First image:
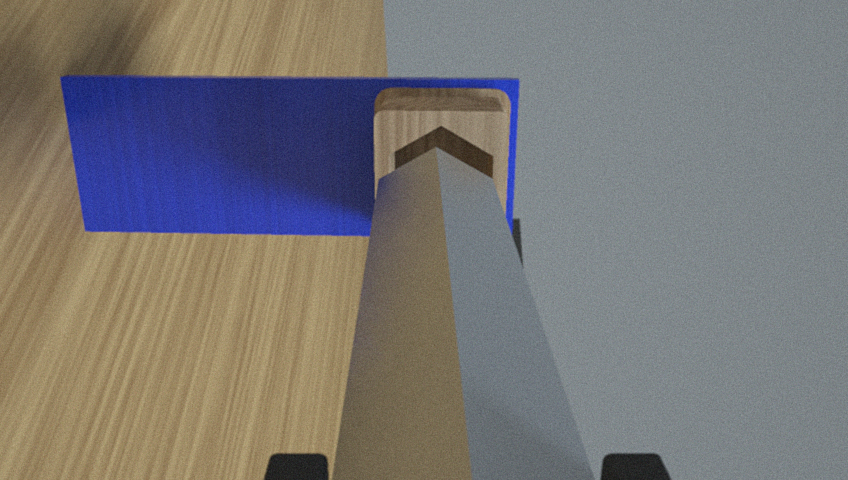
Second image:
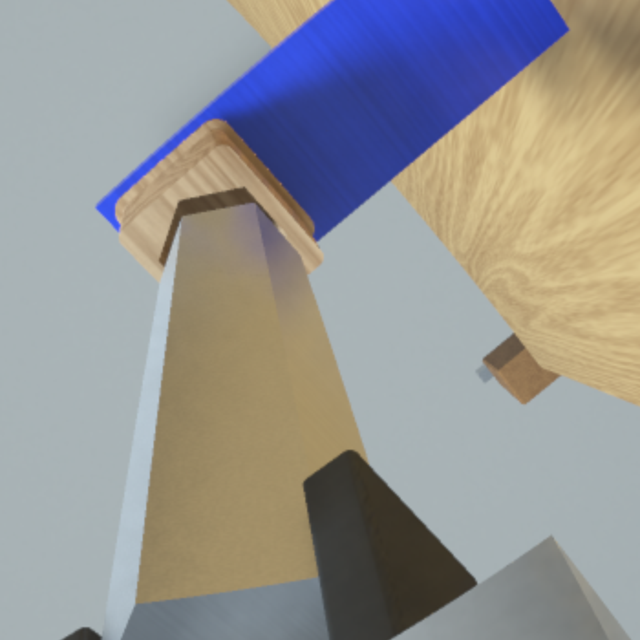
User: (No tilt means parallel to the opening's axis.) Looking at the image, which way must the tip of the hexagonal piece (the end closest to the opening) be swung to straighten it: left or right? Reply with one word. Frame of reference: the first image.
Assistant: right
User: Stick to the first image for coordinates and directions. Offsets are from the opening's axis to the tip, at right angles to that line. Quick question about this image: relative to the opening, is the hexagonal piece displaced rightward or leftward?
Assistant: It's displaced leftward.
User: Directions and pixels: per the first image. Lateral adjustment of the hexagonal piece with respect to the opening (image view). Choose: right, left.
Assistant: Right
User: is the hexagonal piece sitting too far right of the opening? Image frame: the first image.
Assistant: no
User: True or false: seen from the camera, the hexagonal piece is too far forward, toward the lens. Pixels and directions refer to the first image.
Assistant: False
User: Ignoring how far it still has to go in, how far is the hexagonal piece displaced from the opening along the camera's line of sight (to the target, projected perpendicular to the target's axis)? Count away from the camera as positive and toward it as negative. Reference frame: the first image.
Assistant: +0.9 mm
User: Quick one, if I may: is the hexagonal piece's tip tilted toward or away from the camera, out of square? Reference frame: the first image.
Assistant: Toward
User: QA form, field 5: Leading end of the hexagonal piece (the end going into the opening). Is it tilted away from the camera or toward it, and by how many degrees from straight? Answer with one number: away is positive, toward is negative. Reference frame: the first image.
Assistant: -2°
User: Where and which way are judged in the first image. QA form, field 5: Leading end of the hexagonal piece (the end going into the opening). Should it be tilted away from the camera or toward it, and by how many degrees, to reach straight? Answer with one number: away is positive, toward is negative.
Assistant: 2°
